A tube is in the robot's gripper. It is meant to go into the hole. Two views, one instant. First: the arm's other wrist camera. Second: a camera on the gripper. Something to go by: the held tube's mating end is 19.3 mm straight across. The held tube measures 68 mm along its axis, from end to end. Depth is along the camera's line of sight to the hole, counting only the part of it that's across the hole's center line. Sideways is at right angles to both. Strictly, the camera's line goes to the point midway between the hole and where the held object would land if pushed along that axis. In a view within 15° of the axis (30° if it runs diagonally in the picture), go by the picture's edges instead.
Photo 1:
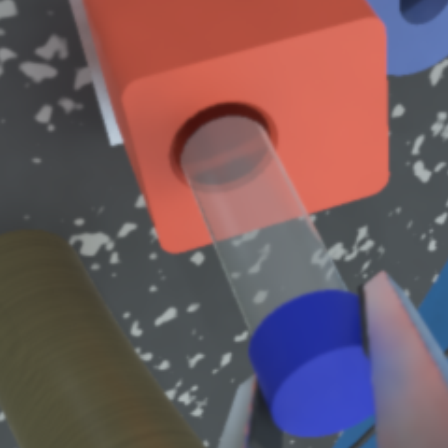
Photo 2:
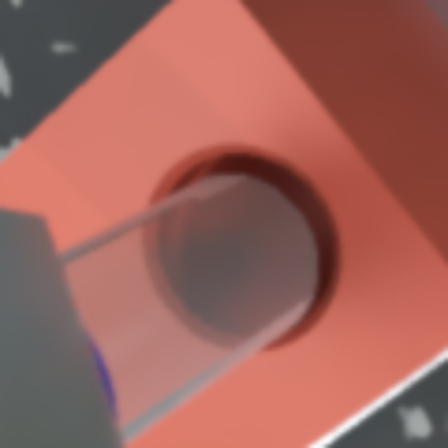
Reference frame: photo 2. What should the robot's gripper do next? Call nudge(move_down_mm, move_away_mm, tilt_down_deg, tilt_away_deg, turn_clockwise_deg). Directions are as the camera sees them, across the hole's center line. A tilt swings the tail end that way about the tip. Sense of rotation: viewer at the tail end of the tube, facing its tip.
nudge(-0.8, 0.5, 0, 0, 0)
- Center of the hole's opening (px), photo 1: (224,148)
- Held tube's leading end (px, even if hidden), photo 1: (224,151)
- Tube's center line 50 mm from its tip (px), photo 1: (301,317)
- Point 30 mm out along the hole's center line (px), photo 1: (267,240)
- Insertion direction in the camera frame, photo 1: [-0.34, -0.70, 0.63]
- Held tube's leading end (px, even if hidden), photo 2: (239,257)
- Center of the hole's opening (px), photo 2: (239,249)
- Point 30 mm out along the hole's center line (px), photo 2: (122,317)
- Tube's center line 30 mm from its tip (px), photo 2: (122,328)
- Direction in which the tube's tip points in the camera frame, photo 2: [0.50, -0.26, 0.83]
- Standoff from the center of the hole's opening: 2 mm
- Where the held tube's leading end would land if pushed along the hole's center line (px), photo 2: (246,253)
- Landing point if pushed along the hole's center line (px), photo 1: (222,146)
